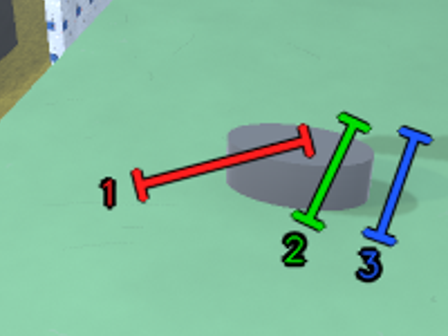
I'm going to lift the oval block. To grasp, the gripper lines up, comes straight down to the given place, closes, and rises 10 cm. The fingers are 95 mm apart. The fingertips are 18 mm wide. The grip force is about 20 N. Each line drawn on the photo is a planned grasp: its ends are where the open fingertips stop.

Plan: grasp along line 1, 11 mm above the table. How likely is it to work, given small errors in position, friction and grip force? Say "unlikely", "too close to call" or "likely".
unlikely
